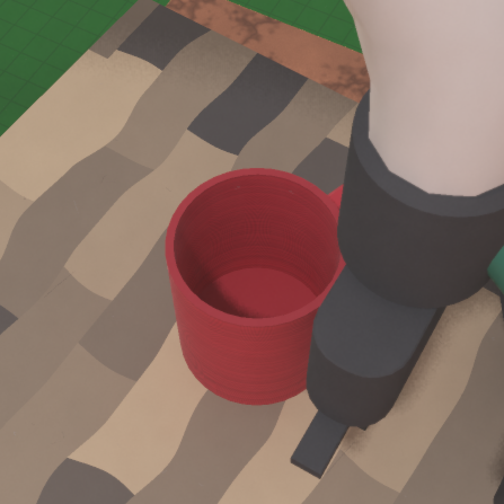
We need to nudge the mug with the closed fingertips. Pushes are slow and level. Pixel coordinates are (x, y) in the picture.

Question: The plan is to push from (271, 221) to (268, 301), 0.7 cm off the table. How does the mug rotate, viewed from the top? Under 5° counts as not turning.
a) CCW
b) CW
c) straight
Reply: c
